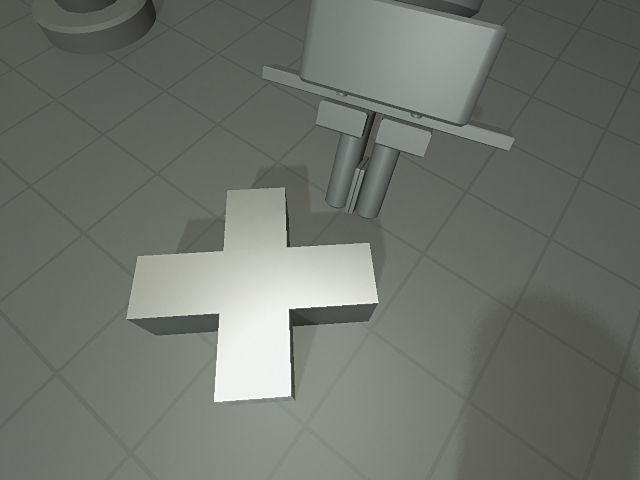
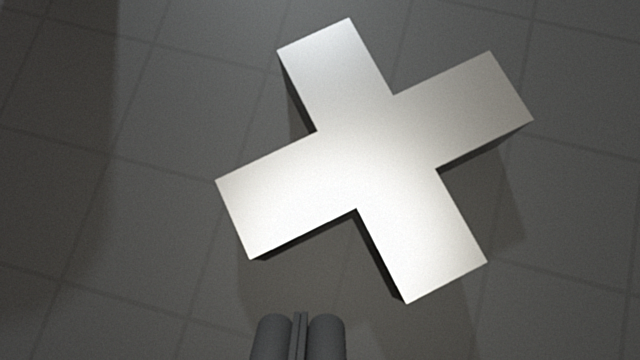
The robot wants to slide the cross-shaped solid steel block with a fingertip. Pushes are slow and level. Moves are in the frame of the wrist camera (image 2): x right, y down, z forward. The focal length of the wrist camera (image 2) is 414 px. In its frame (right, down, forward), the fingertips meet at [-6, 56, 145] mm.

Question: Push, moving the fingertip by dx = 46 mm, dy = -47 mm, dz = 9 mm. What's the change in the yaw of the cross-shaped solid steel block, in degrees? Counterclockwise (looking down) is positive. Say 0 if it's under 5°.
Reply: 34
